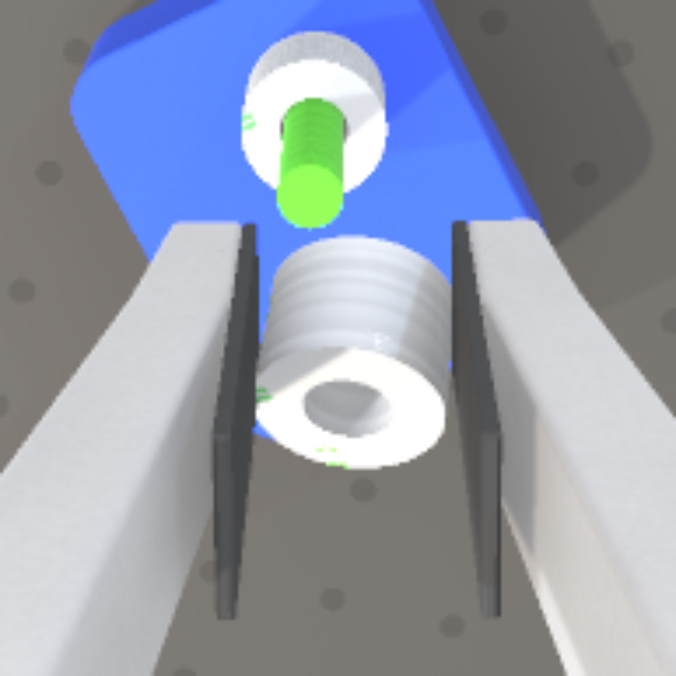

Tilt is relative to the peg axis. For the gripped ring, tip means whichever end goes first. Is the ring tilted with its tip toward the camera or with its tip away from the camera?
It's tilted 26.8° with its tip toward the camera.
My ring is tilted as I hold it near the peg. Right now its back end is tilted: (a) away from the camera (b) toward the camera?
a
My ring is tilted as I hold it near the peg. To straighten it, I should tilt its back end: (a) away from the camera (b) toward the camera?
b
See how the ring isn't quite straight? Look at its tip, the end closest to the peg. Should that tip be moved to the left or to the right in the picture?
Left
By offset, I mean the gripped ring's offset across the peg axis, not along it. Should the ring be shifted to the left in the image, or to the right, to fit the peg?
It should be shifted to the left.
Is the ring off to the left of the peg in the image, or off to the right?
It's off to the right.
